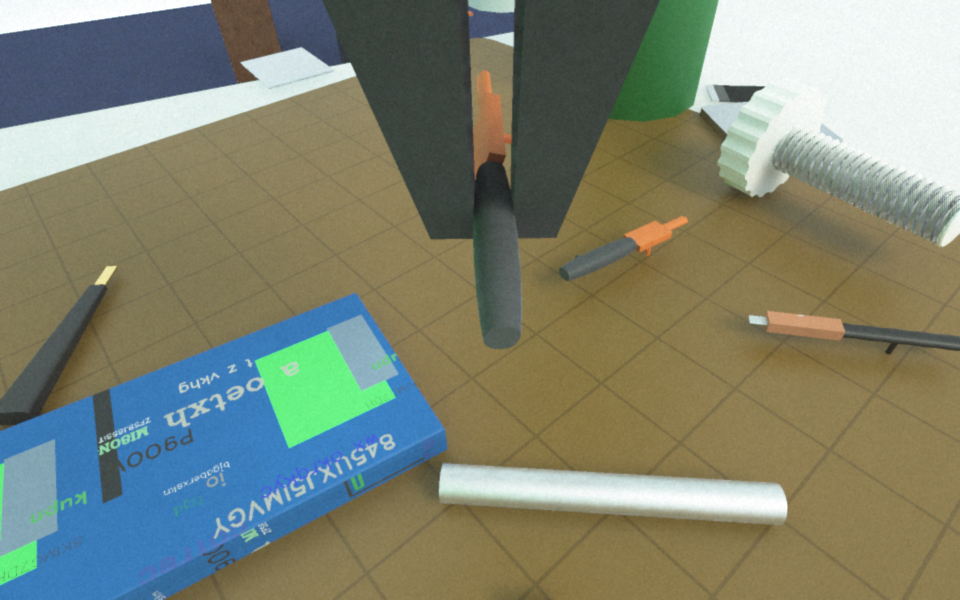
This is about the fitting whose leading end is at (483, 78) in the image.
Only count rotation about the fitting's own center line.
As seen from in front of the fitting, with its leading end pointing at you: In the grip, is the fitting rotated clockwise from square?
no
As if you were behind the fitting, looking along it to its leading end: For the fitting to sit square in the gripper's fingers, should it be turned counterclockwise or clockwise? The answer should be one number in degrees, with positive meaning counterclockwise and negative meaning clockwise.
16
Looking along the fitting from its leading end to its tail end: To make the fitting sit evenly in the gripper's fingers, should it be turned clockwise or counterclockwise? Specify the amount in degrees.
clockwise, 16 degrees
